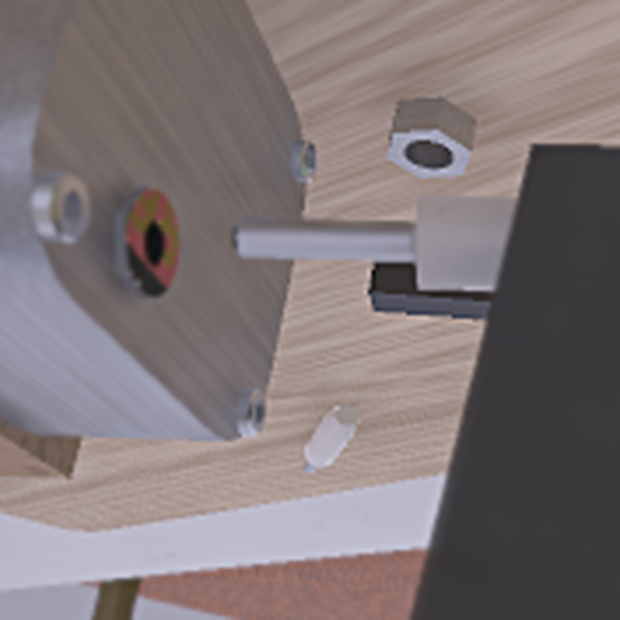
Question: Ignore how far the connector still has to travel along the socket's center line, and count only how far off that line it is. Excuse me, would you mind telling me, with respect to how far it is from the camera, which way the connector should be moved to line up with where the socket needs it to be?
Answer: Nearer the camera
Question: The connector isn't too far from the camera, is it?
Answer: Yes, it is.
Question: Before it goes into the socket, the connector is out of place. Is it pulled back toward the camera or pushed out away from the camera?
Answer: Pushed out
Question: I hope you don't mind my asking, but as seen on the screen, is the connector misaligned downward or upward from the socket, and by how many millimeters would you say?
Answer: Upward, 0.9 mm
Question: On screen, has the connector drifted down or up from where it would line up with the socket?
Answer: Up
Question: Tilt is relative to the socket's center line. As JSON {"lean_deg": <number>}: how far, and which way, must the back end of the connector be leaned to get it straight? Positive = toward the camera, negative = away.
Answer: {"lean_deg": 8}
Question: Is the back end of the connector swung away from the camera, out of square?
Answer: Yes
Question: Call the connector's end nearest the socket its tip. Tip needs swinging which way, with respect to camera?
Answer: Away from the camera.
